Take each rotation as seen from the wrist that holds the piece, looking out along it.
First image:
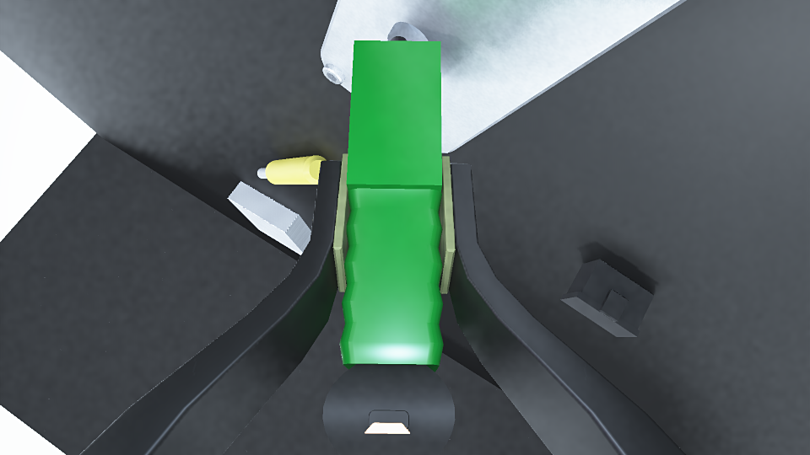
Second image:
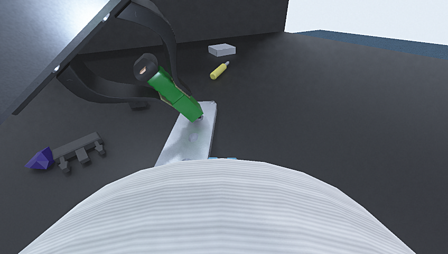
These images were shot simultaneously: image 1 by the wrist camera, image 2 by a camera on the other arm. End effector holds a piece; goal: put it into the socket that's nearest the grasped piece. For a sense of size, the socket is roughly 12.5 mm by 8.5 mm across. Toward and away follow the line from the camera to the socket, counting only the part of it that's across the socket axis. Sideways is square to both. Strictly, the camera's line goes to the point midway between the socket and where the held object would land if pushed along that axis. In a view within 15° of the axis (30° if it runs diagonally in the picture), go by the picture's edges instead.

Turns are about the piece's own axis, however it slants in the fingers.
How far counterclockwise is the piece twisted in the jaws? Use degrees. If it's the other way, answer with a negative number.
+1
